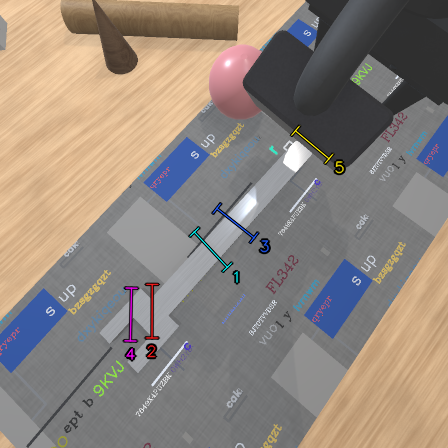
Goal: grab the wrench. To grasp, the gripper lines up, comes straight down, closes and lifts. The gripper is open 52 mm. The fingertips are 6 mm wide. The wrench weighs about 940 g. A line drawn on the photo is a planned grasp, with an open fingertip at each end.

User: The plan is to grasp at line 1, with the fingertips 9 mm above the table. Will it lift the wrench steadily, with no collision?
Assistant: Yes
